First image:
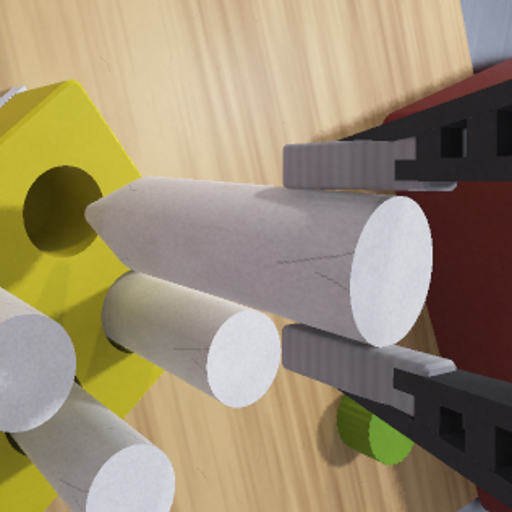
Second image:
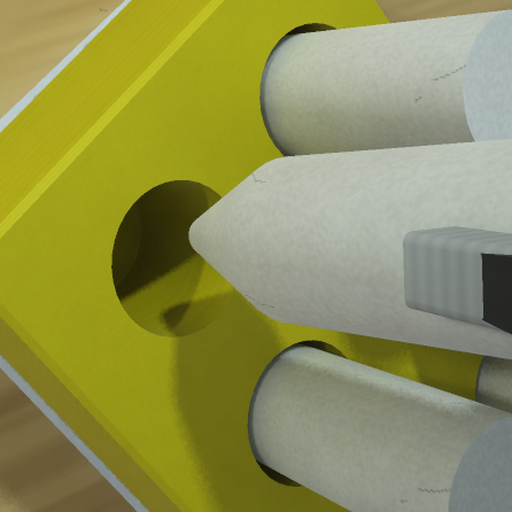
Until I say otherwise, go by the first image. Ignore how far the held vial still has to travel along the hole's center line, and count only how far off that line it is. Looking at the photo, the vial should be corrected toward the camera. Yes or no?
Yes
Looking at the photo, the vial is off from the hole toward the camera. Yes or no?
No
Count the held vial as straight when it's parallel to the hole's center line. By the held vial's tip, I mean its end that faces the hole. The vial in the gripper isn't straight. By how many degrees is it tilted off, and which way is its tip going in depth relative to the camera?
5.7°, tip toward the camera
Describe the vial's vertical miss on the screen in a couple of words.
Too far up
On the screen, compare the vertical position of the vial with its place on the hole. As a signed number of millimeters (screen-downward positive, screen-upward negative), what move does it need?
+1.1 mm
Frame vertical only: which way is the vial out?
Toward the top
